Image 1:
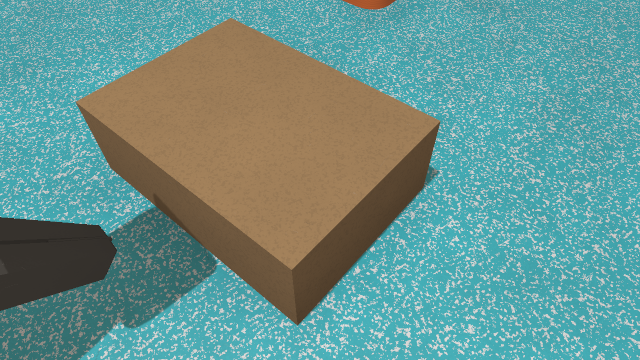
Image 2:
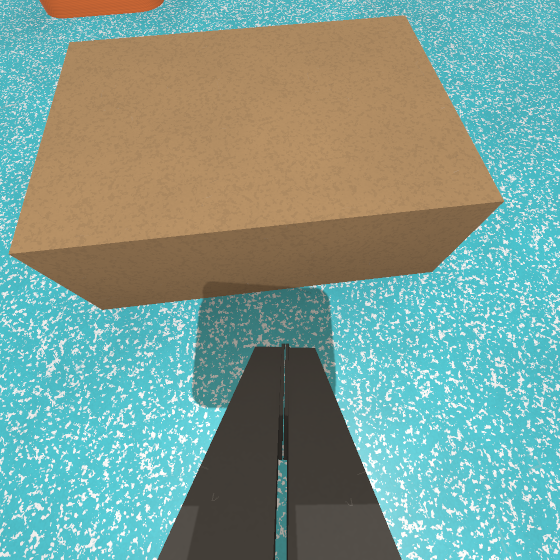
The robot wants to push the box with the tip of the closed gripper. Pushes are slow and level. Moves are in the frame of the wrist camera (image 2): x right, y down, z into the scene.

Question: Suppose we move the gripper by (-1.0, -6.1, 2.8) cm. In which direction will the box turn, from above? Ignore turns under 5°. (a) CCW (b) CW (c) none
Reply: c
